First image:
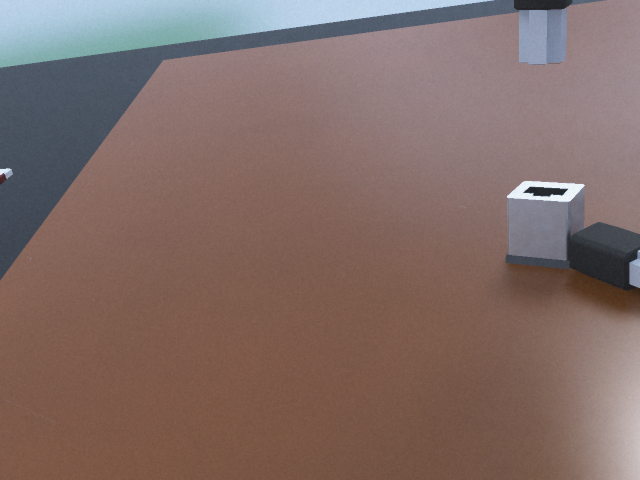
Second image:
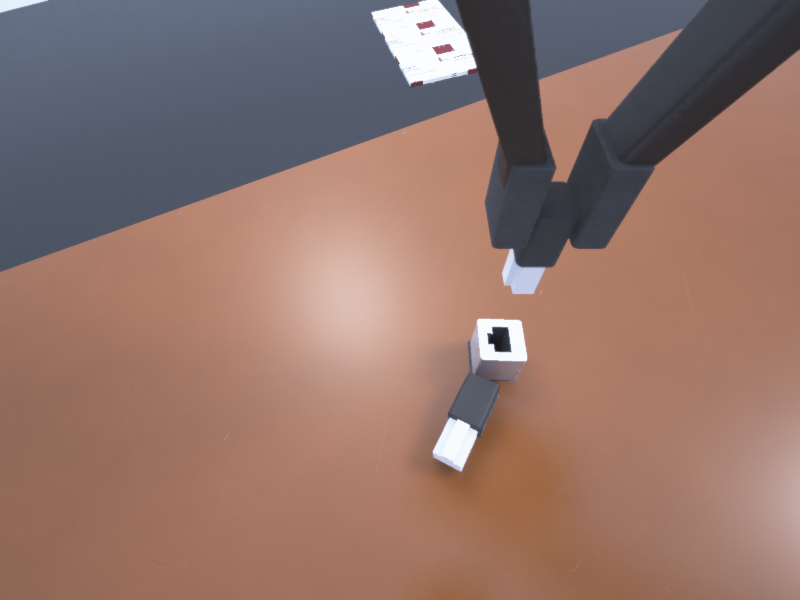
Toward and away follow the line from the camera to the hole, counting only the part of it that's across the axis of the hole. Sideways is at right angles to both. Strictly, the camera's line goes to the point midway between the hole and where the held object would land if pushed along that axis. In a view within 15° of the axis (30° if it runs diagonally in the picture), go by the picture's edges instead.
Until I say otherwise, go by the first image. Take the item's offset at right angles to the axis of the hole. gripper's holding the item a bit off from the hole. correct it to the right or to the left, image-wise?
to the right

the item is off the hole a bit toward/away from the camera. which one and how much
toward, 2 mm

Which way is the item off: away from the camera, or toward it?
toward

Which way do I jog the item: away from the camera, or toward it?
away
